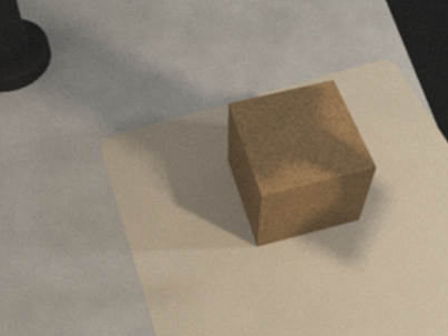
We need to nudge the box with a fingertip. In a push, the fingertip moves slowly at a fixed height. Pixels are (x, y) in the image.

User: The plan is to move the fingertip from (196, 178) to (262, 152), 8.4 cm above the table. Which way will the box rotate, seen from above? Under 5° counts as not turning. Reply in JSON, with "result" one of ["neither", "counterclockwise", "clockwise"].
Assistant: {"result": "neither"}
